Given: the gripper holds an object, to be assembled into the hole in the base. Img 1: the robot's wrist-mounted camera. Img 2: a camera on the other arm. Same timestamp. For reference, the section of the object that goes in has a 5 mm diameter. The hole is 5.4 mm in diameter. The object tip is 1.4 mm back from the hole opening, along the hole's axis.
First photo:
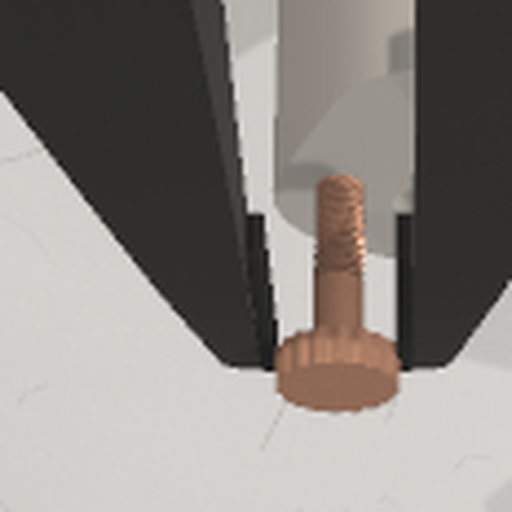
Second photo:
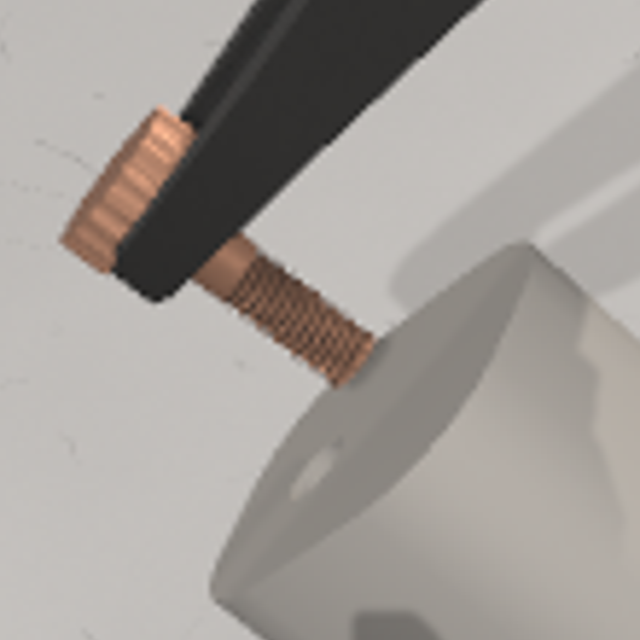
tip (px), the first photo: (339, 186)
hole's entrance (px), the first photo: (419, 203)
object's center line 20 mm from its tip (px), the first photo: (337, 366)
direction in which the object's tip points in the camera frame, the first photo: [0.00, -0.93, 0.36]
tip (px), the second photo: (355, 362)
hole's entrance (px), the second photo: (315, 470)
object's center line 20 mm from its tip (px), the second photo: (136, 194)
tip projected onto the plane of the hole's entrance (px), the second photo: (369, 375)
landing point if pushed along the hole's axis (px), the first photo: (340, 174)

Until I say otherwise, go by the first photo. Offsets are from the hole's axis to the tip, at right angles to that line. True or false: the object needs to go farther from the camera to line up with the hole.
True

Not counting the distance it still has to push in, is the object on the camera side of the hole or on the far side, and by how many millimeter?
On the camera side, 5.2 mm.

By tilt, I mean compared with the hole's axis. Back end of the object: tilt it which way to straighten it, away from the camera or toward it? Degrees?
Toward the camera, 3°

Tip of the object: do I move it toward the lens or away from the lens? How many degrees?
Away from the lens, 3°

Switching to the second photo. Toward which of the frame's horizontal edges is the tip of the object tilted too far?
Toward the top edge

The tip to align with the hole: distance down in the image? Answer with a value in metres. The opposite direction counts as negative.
0.0077

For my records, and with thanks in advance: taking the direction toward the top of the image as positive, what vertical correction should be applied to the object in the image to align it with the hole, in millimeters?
-7.7 mm
